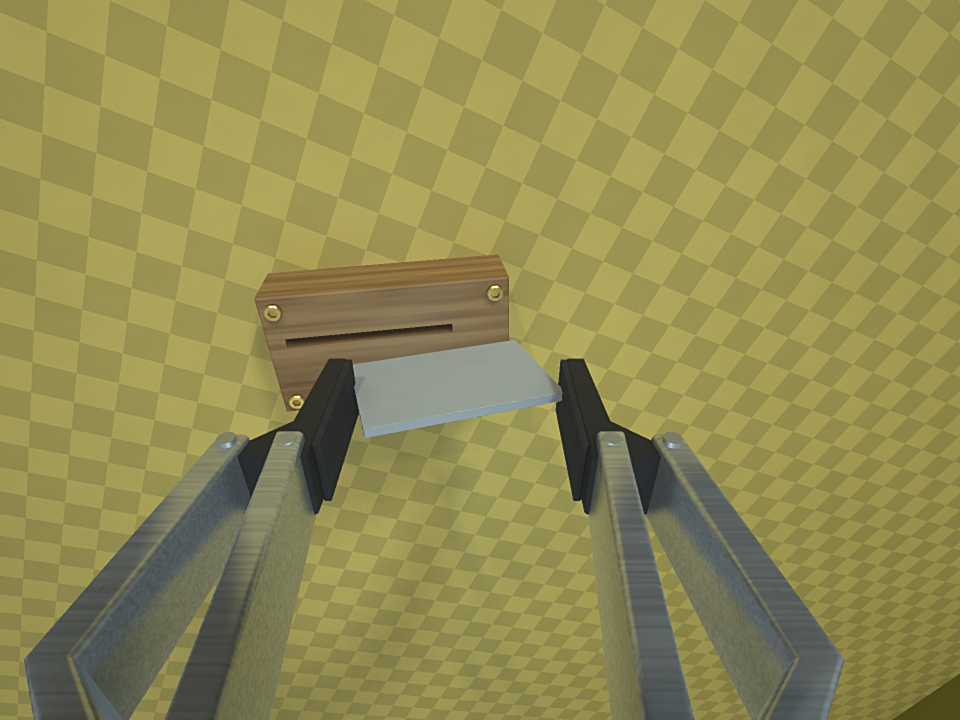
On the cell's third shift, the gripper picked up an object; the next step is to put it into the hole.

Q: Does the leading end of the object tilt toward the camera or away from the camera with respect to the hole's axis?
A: away
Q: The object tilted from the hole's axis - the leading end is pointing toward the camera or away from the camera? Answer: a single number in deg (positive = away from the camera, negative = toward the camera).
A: +7
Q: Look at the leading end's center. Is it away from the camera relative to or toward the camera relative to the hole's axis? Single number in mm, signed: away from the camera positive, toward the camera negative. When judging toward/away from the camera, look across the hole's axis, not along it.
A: +2
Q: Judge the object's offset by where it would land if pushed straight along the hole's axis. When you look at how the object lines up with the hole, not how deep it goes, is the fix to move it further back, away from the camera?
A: No
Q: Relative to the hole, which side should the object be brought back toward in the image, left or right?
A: Left
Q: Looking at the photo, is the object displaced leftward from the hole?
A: No
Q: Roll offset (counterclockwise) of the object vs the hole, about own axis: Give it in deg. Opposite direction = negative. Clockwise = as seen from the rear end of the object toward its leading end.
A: -2
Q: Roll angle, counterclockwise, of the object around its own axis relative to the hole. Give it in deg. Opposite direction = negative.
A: -2
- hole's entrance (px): (370, 335)
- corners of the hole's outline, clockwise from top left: (284, 339), (452, 323), (452, 332), (287, 347)
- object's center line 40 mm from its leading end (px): (466, 408)
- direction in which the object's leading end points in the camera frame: [-0.30, -0.40, 0.86]
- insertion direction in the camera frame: [-0.13, -0.52, 0.84]
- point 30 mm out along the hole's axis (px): (366, 379)
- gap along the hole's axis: 12 mm
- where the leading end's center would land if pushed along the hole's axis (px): (433, 339)
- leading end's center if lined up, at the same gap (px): (368, 352)
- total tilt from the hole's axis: 12 degrees
